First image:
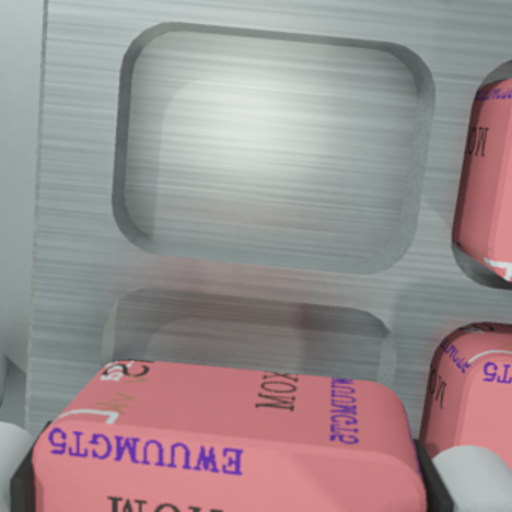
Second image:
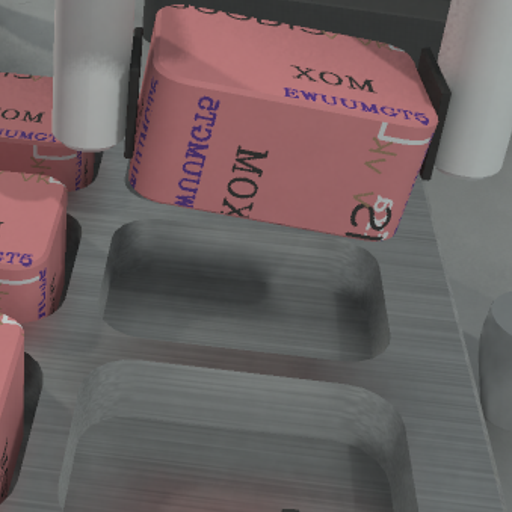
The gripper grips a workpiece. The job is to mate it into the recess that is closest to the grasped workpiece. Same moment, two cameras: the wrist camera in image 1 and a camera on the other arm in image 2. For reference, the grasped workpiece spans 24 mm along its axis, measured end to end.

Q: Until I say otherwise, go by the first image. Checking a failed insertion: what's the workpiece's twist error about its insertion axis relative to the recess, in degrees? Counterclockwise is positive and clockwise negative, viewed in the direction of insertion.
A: 3°

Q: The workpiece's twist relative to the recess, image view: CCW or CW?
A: CCW

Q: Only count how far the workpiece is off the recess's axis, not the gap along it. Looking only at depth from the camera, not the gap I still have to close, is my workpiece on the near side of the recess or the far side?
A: It's on the far side.

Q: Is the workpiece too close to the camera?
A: No.

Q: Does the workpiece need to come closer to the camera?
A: Yes.

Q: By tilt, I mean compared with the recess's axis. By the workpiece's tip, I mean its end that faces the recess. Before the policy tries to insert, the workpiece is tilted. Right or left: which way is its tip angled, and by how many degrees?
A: Right, 7 degrees

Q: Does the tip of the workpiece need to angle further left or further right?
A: Further left

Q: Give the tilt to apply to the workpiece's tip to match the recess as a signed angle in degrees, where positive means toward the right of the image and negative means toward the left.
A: -7°
